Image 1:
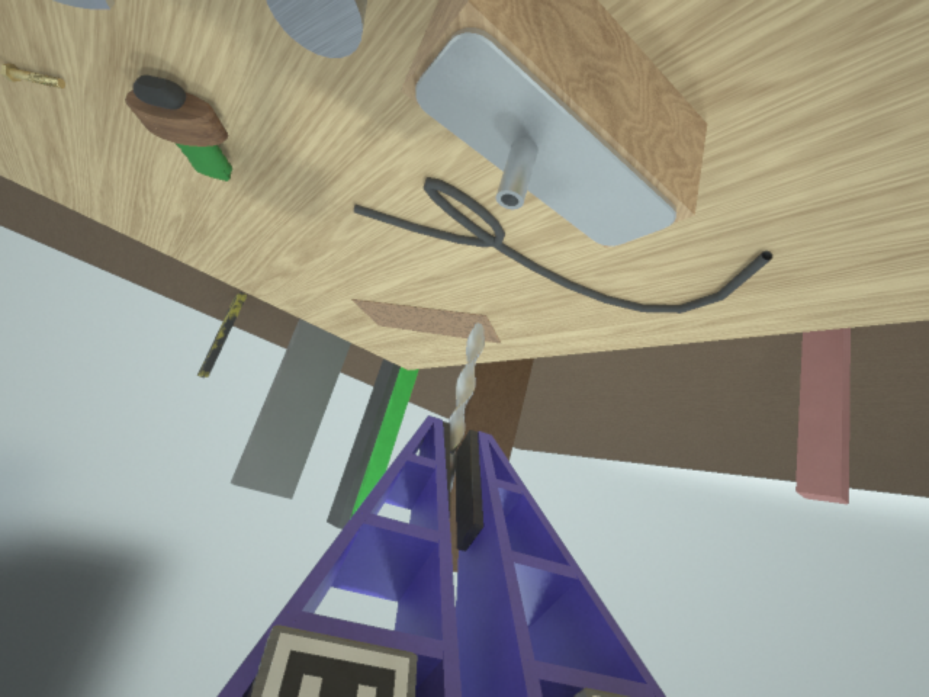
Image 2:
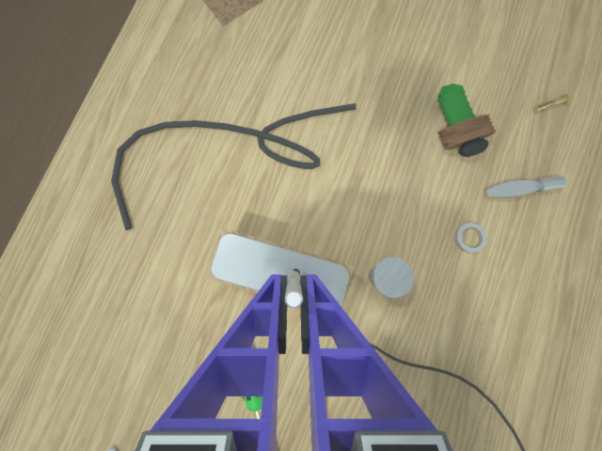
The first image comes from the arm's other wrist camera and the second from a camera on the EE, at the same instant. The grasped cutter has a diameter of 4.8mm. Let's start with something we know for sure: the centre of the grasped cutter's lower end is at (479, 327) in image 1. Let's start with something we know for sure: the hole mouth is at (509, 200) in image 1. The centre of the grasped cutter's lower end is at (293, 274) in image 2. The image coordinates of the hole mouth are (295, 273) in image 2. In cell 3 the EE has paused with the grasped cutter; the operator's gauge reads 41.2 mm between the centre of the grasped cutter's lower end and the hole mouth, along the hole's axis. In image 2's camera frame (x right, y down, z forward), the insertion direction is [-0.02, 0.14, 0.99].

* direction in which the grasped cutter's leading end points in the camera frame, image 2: [0.00, 0.05, 1.00]
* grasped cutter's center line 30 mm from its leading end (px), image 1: (454, 434)
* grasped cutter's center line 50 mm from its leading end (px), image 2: (293, 291)
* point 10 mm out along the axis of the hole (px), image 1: (501, 228)

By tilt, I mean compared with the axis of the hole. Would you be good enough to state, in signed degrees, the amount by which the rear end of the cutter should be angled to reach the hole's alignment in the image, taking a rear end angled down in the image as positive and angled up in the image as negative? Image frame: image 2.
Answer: -5°

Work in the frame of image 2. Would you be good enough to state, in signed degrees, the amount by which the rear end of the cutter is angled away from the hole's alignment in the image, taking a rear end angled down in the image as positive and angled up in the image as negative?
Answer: +5°
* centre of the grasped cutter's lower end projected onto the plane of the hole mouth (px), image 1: (515, 202)
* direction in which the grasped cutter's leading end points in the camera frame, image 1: [0.23, -0.89, 0.39]
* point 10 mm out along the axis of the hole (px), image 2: (296, 273)
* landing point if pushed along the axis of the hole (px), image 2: (292, 273)

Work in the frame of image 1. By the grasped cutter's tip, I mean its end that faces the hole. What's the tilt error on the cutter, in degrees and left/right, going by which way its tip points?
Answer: 2° left

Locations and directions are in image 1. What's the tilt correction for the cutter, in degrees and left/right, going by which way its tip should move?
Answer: 2° right
